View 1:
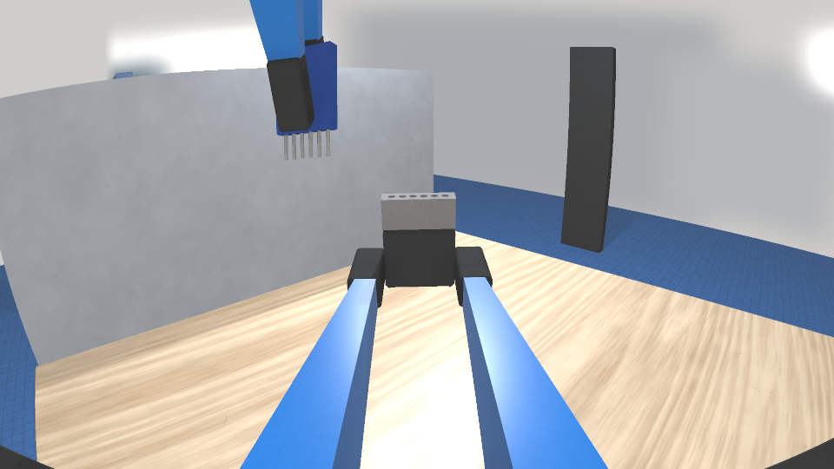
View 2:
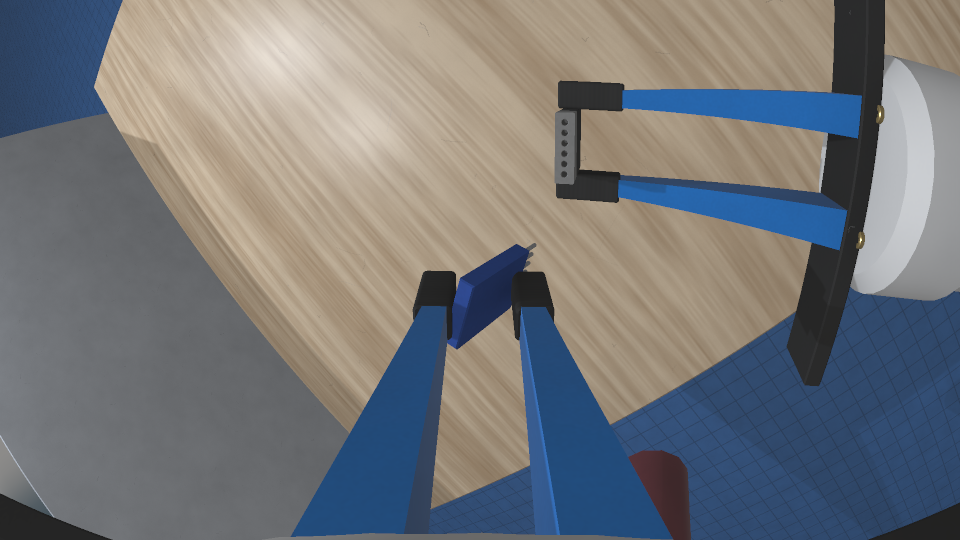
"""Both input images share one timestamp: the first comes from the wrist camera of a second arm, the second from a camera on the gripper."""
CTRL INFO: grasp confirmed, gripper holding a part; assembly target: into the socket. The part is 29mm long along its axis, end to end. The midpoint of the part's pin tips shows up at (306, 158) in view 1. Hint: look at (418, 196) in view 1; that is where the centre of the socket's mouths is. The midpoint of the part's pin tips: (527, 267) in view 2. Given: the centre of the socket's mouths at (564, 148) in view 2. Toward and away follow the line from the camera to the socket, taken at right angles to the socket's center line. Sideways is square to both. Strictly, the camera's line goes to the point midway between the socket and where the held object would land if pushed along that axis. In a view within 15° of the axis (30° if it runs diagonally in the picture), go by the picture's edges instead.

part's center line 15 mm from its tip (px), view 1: (306, 100)
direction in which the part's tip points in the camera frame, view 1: [0.03, 0.99, 0.10]
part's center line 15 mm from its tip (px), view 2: (495, 289)
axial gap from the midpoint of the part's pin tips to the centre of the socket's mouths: 8.4 mm
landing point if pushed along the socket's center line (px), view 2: (532, 255)
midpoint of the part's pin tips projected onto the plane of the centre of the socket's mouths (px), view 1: (309, 189)
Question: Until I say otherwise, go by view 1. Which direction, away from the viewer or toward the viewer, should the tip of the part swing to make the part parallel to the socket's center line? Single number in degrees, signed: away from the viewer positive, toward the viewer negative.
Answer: +18
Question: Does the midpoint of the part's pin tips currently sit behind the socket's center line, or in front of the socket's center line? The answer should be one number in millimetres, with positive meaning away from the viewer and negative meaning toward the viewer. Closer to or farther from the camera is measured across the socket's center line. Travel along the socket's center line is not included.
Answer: +11.1
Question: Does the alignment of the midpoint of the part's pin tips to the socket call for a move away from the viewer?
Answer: no
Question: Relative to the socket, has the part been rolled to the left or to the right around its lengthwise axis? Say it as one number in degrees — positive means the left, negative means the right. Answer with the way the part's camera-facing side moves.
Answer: +18
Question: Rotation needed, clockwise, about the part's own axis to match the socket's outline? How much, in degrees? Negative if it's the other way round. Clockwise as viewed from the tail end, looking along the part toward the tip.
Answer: -18
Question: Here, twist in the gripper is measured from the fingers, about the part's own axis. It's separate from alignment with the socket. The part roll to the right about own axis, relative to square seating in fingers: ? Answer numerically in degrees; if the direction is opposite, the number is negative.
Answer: -16
